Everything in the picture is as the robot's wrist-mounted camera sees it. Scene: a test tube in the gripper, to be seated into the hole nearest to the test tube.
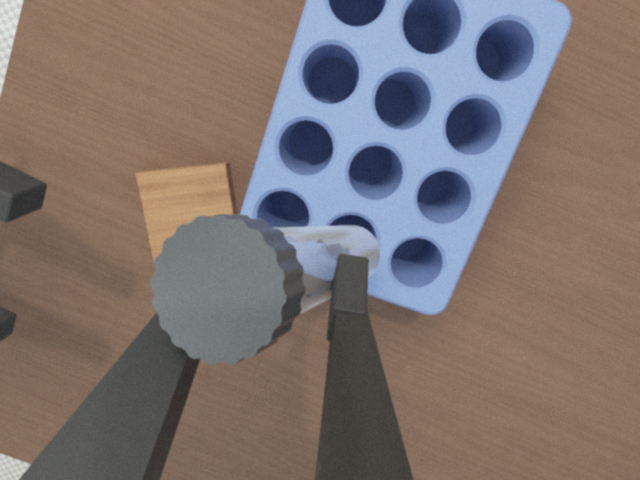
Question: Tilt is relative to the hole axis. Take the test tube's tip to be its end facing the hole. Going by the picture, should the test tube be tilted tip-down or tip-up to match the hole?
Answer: tip-up
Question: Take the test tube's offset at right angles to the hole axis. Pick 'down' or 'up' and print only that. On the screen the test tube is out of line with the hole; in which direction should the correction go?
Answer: down
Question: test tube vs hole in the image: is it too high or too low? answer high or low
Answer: high
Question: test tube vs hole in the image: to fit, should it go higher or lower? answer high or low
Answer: low
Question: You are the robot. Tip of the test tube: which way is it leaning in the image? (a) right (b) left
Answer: a
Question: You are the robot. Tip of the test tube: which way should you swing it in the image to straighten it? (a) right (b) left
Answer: b
